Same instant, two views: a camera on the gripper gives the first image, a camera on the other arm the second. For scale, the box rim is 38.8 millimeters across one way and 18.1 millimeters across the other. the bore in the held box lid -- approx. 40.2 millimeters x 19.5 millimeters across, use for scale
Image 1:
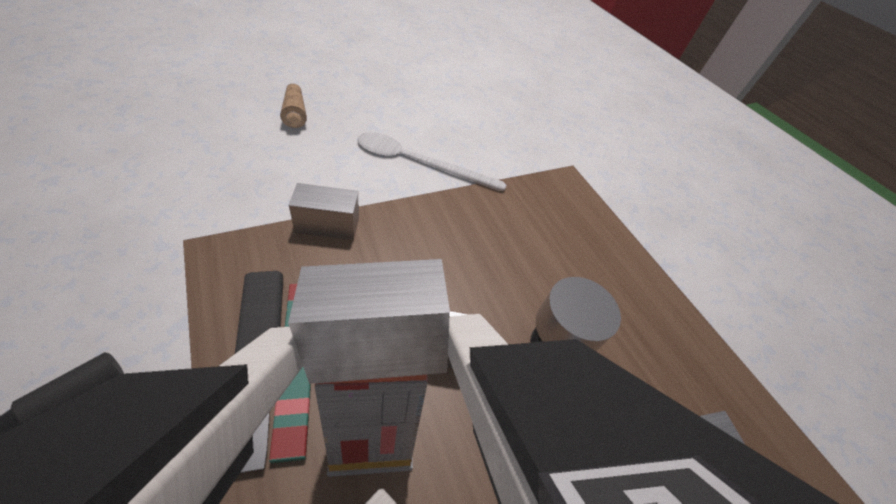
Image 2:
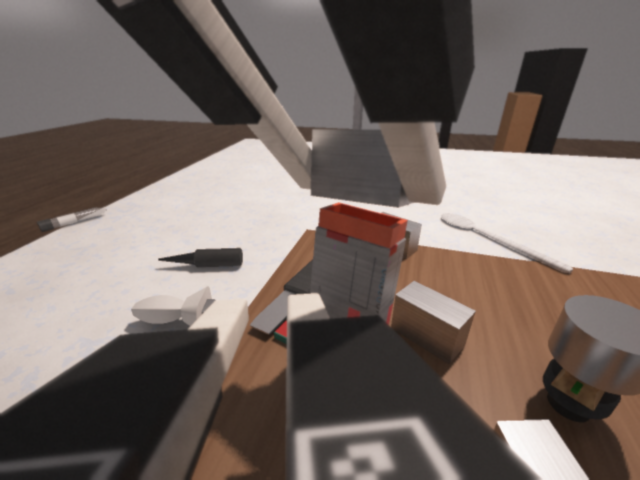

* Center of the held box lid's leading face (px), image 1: (379, 349)
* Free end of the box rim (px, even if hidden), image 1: (373, 346)
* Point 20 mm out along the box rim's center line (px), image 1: (373, 311)
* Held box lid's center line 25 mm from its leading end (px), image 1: (373, 298)
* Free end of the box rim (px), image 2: (363, 213)
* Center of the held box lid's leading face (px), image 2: (362, 199)
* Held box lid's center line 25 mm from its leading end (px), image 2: (367, 141)
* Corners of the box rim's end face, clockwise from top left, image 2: (319, 208), (338, 202), (407, 219), (393, 228)
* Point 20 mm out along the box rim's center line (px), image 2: (368, 172)
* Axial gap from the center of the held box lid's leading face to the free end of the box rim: 0.9 cm
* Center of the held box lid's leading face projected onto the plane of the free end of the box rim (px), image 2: (360, 218)
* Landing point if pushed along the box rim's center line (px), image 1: (379, 363)
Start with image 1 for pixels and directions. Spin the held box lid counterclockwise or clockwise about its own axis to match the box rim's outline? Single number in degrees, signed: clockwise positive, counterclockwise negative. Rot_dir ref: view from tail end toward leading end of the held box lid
0
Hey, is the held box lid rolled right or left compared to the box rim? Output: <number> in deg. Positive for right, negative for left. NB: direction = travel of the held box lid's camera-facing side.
0
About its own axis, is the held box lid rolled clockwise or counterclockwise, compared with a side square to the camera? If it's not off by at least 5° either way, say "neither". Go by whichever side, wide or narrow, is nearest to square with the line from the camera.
Clockwise
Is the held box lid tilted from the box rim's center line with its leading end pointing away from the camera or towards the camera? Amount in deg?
Towards, 4°
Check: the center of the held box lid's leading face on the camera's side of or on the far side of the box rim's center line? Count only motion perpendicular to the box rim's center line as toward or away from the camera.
Camera's side
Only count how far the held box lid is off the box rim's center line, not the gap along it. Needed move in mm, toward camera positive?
-7 mm
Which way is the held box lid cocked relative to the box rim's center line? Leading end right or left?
Right
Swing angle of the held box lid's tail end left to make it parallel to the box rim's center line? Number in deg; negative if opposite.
-6
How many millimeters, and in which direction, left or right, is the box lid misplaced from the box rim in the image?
2 mm, right
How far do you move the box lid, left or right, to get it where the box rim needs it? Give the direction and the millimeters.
2 mm left
